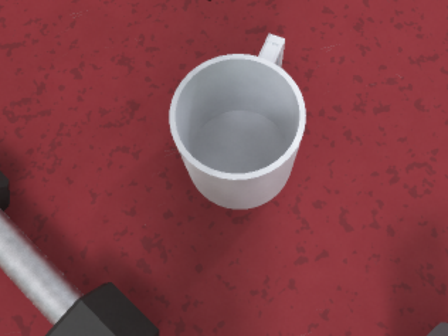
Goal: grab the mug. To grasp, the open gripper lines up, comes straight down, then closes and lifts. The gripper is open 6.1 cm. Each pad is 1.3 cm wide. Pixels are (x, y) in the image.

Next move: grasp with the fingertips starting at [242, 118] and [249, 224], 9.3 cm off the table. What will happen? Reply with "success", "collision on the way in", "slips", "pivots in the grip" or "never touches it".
never touches it
